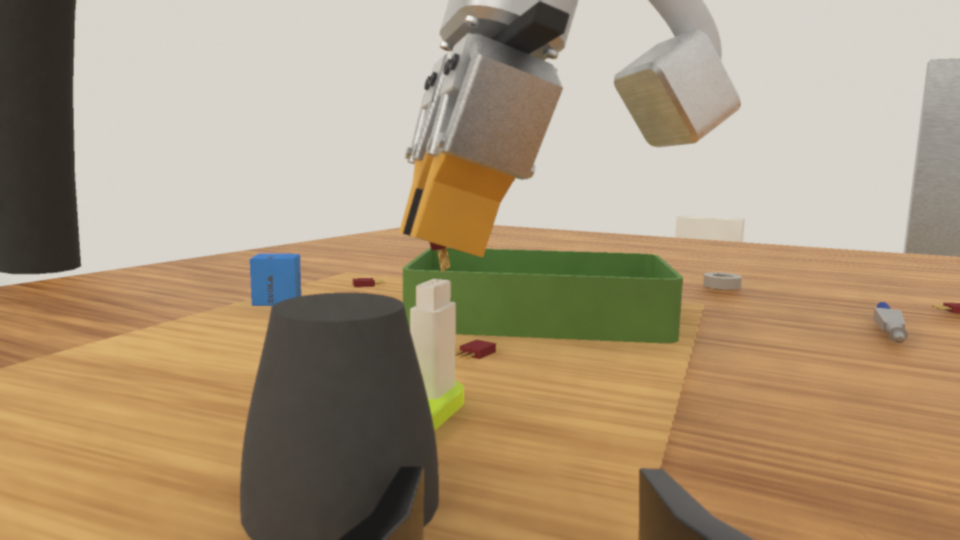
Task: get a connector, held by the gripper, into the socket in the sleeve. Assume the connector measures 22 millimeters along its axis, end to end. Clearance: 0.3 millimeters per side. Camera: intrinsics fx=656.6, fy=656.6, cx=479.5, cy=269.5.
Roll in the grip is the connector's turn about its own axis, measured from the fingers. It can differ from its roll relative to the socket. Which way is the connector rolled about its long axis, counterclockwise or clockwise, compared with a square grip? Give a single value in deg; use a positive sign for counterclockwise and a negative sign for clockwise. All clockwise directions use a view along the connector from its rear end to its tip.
-29

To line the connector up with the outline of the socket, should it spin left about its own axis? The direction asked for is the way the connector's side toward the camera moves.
Yes

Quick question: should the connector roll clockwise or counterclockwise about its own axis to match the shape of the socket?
Clockwise

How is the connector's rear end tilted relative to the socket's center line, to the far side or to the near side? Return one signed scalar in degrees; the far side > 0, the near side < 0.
+2

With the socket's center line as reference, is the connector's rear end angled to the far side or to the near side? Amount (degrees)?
2 degrees to the far side
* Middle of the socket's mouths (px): [433, 282]
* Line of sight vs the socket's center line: 79 degrees
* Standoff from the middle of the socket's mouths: 7.3 mm
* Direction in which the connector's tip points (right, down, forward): [0.16, 0.98, 0.15]

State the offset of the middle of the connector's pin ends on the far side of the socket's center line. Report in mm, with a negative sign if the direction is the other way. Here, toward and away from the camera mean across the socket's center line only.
-13.7

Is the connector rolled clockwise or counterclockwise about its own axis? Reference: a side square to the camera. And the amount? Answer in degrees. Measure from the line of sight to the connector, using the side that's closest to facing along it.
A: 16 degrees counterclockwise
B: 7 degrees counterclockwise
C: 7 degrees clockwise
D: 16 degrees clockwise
D
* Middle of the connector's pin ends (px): [445, 269]
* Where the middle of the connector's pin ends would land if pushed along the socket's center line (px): [445, 290]
